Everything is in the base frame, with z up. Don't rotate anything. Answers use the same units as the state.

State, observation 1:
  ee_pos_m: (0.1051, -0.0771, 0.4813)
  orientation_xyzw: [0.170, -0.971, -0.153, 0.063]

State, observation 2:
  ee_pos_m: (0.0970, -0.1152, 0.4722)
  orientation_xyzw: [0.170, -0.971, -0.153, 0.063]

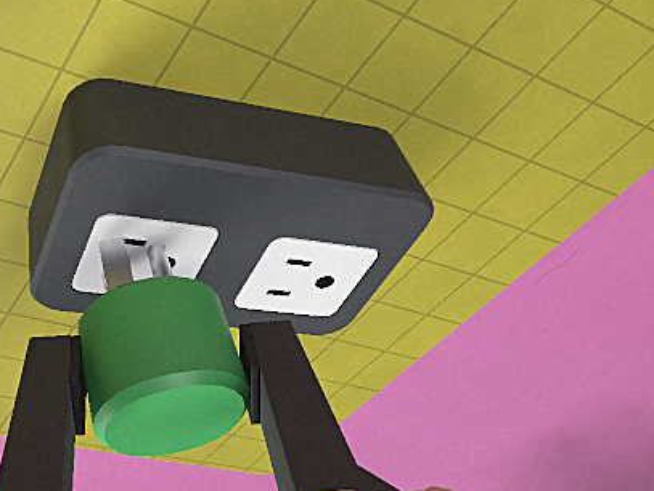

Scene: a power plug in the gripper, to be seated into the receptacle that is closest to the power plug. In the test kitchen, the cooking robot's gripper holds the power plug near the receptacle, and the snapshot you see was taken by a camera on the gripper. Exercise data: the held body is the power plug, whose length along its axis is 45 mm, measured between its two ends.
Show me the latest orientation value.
[0.170, -0.971, -0.153, 0.063]
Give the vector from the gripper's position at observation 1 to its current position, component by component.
(-0.0081, -0.0381, -0.0091)
